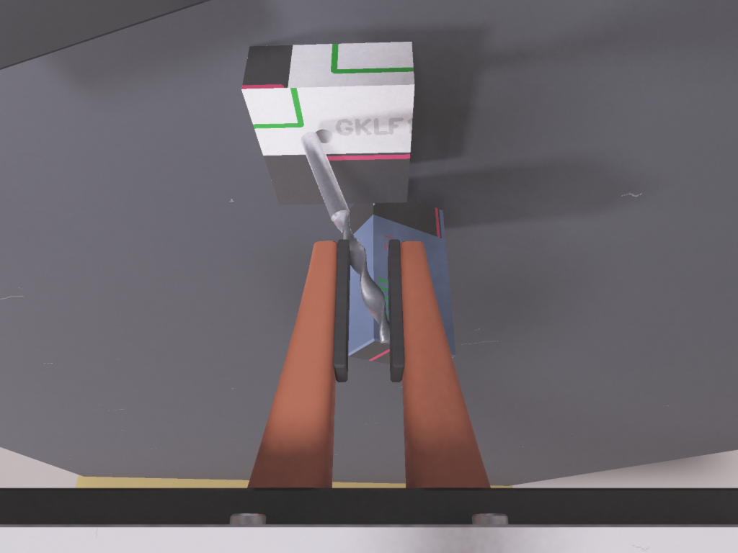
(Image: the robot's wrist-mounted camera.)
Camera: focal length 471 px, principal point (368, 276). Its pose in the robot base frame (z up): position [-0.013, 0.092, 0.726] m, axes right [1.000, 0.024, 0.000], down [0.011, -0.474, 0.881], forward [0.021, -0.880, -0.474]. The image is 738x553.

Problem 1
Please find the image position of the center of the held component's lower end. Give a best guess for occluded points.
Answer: (308, 137)

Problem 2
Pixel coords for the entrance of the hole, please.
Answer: (323, 136)

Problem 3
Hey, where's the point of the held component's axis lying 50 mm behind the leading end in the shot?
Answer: (374, 299)

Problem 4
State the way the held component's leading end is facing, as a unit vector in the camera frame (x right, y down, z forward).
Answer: [-0.35, -0.85, 0.40]

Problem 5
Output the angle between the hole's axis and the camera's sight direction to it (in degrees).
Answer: 45°

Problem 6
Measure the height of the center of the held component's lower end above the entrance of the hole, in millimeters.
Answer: 2.9 mm

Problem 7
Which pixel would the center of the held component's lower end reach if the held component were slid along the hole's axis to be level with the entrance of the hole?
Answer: (309, 129)

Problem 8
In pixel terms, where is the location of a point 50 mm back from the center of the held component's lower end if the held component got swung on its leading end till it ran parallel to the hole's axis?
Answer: (294, 308)

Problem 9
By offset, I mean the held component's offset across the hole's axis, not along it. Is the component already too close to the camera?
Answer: Yes

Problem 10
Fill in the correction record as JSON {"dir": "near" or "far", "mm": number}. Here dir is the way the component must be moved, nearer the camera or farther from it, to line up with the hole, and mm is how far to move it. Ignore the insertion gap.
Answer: {"dir": "far", "mm": 2.0}

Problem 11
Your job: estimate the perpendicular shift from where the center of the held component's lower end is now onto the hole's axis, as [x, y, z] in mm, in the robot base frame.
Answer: [3.7, -2.5, 0.0]

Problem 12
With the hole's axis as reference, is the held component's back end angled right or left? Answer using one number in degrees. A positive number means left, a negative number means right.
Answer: -20

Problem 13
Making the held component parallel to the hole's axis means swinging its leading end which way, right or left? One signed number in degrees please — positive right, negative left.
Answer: 20

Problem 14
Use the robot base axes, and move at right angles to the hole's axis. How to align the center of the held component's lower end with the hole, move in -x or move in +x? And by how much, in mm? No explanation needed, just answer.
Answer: +x, 3.7 mm

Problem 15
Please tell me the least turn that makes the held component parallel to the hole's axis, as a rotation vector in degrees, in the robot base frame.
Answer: [-2, -20, 0]

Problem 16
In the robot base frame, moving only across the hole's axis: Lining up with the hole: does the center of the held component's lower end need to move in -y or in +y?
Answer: -y
